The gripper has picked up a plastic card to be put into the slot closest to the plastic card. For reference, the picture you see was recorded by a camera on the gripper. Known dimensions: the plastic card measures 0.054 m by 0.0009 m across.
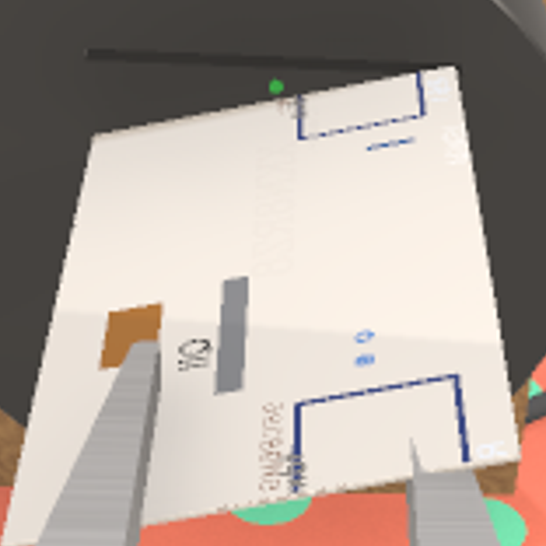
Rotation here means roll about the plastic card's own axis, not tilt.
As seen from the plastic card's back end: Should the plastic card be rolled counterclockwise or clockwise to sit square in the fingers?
clockwise
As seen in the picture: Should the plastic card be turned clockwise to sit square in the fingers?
yes
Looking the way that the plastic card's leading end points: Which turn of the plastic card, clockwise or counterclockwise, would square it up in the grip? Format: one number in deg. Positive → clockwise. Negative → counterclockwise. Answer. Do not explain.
14
